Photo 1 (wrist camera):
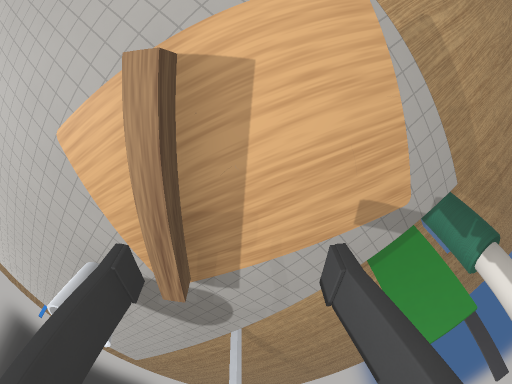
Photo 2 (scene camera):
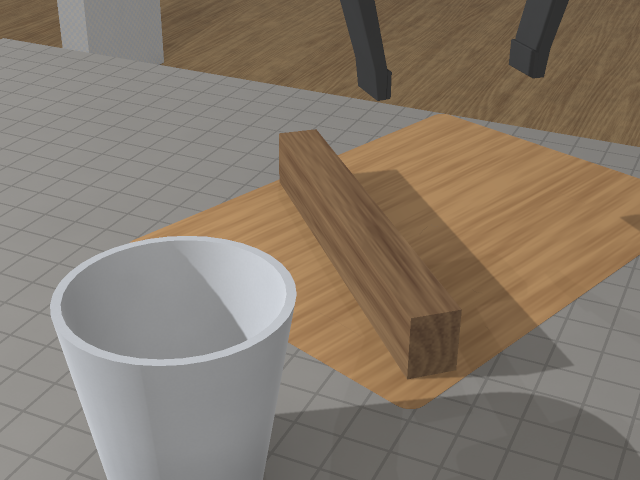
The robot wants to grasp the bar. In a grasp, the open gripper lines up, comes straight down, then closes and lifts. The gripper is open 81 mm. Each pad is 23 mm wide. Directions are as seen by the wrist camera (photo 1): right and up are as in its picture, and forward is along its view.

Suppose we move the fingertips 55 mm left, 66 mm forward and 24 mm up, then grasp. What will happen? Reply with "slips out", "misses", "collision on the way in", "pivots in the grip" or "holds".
holds

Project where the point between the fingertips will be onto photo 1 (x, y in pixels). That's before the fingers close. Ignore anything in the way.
(164, 201)
